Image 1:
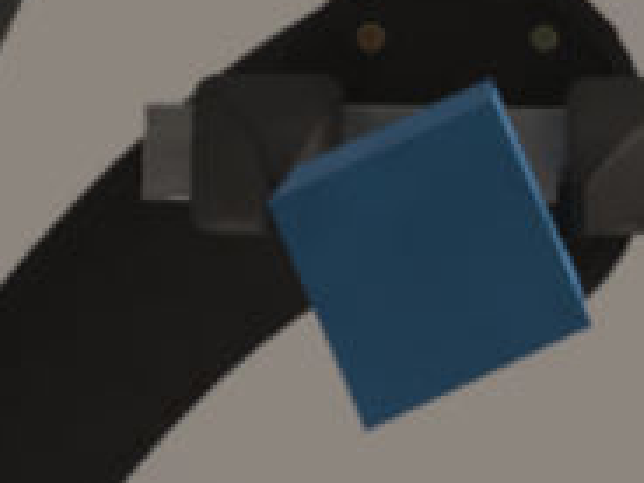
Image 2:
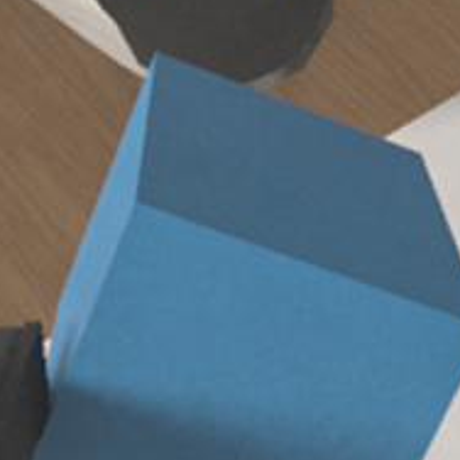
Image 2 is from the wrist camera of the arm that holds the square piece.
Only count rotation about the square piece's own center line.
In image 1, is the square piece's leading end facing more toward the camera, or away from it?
toward

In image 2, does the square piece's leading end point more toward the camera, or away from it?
away

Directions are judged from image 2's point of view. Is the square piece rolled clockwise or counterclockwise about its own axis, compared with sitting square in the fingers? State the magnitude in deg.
clockwise, 25°

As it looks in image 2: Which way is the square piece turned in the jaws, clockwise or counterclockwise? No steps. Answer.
clockwise

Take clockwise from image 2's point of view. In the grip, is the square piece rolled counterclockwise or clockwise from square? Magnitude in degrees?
clockwise, 25°

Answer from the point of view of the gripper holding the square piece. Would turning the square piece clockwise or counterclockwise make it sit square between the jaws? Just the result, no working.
counterclockwise
